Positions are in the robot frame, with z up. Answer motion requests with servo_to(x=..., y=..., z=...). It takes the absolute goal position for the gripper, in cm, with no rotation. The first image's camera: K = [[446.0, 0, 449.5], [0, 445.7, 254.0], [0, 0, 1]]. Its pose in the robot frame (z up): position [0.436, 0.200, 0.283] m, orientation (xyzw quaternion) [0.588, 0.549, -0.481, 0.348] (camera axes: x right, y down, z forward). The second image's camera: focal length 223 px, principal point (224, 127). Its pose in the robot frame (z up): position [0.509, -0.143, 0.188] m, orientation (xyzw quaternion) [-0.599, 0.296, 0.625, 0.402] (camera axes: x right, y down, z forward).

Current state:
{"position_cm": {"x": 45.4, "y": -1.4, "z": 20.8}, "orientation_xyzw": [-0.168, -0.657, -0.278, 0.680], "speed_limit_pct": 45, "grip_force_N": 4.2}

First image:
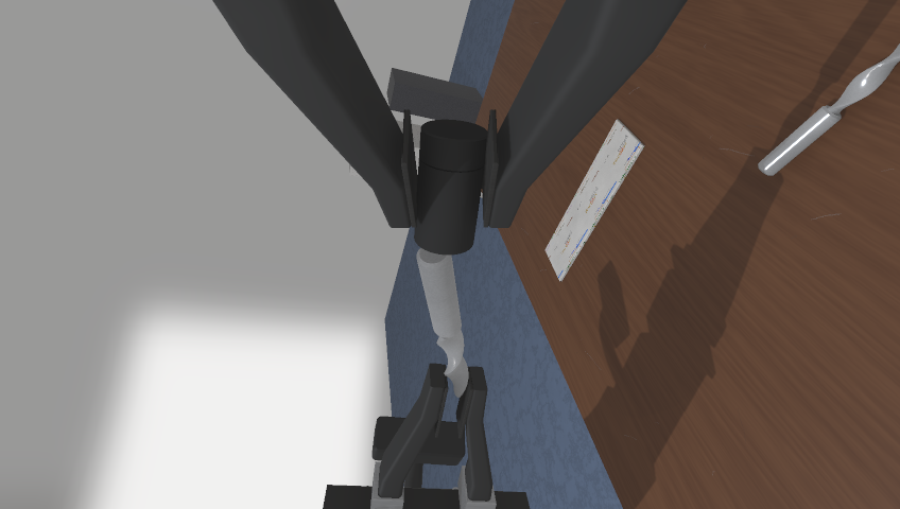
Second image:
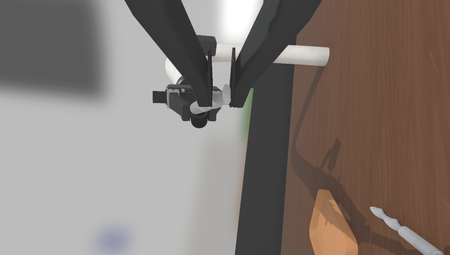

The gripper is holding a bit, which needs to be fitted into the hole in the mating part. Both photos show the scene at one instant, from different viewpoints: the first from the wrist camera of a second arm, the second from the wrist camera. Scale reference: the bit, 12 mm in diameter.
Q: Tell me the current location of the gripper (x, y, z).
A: {"x": 45.4, "y": -1.4, "z": 20.8}
